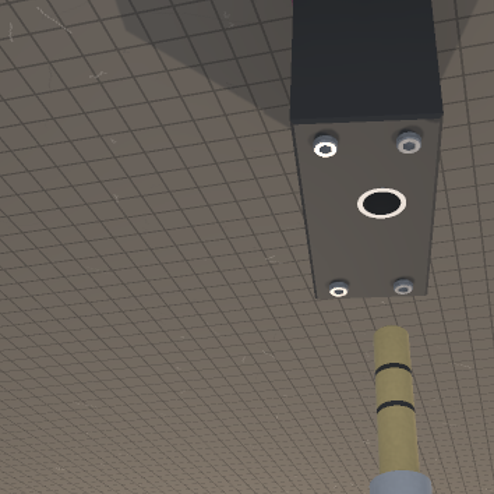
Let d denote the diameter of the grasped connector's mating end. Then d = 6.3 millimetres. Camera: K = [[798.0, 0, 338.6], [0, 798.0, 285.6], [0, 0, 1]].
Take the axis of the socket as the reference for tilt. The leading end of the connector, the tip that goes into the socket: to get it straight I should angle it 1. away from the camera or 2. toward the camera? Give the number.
2

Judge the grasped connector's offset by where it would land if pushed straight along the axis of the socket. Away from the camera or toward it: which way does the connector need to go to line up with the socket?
toward

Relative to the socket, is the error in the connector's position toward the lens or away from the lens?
Away from the lens

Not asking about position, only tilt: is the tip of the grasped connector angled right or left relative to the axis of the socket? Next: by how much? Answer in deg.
1° left
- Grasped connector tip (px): (390,332)
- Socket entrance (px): (381,203)
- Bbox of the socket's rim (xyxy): [362, 191, 400, 214]
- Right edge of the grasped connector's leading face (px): (403,331)
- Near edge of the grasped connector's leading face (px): (390,324)
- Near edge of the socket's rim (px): (381,191)
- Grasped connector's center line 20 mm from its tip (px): (396,429)
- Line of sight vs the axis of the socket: 52°
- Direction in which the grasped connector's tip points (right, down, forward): [-0.01, -0.75, 0.66]
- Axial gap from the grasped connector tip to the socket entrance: 22.0 mm
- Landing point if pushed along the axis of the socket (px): (385,232)
